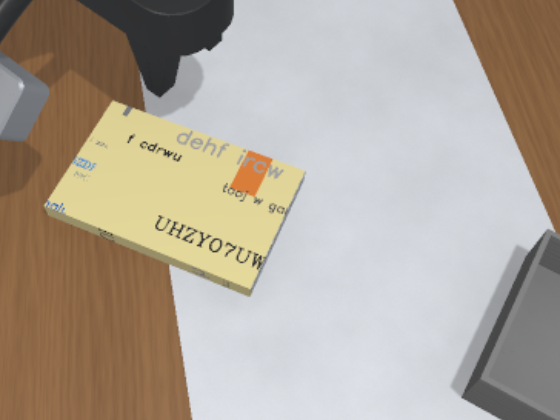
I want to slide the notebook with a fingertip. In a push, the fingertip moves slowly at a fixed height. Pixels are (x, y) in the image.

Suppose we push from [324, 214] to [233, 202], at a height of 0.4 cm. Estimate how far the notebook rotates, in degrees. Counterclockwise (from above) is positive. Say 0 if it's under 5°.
0

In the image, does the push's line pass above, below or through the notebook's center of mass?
Through it

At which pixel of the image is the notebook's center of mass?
[177, 192]

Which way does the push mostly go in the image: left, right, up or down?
left
